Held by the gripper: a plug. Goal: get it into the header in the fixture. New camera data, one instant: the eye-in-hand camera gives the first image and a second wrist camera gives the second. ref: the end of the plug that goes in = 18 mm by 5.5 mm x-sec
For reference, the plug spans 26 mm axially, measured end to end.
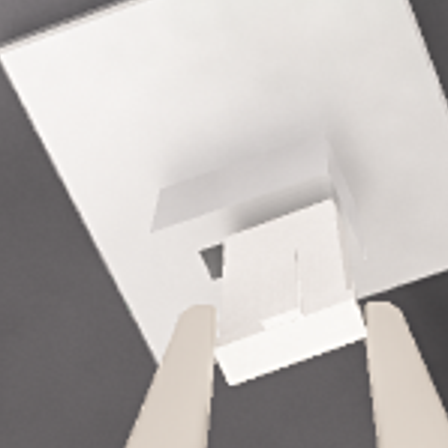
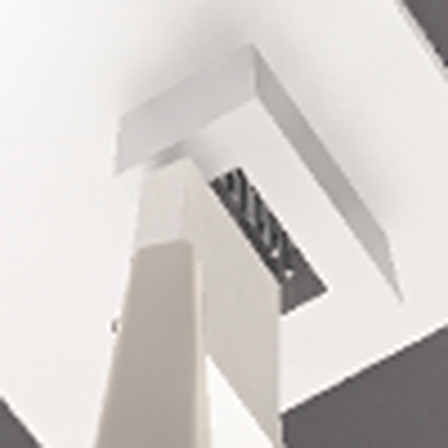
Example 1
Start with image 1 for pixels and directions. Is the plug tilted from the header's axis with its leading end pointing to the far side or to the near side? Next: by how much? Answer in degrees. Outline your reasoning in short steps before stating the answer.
Leading end at (284, 231)
20 mm back along its center line: (289, 312)
If it were straight, that would be at (285, 318)
The difference has a component of 6.2 px to the near side
At about 6.14 px/mm, that's 6.2 / 6.14 = 1.0 mm
Its rear end leans asin(1.0 / 20) = 3° that way, so its leading end points to the far side
Answer: far side, 3 degrees
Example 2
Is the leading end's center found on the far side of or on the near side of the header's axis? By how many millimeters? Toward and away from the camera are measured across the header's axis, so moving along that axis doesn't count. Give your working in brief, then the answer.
Image 1: leading end at (284, 231), header at (259, 247)
Image 2: leading end at (211, 230), header at (260, 242)
Let g be the gap along the axis, d the offset away from image 1's camera, and s the offset to the right in image 1
s ≈ 4.0 mm
In image 1 it looks -2.5 mm out along the axis: 0.58 g + 0.81 d - 0.02 s = -2.5
In image 2 it looks -5.0 mm across the axis (right is positive): 1.0 d - 0.09 s = -5.0
Solving: g = 2.3 mm, d = -4.6 mm
Answer: near side, 4.6 mm
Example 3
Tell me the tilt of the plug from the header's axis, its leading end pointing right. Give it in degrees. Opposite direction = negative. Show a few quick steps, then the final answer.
Leading end at (284, 231)
20 mm back along its center line: (289, 312)
If it were straight, that would be at (285, 318)
The difference has a component of 4.0 px right
At about 7.33 px/mm, that's 4.0 / 7.33 = 0.5 mm
Its rear end leans asin(0.5 / 20) = 1° that way, so its leading end points left
Answer: -1
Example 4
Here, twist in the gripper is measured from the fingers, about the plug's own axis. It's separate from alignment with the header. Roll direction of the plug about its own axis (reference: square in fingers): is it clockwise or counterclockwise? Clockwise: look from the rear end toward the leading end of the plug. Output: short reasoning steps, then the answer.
Across its leading end, its midline runs from (231, 251) to (338, 211)
Square in the fingers, that would run from (227, 233) to (342, 229)
So it's rolled about 20° counterclockwise
Answer: counterclockwise
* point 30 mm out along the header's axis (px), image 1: (253, 388)
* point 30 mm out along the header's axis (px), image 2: (278, 446)
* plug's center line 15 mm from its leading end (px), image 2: (206, 320)
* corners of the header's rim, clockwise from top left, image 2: (190, 192), (238, 165), (328, 290), (281, 316)
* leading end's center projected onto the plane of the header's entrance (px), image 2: (211, 217)
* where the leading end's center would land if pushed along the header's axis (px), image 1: (284, 222)
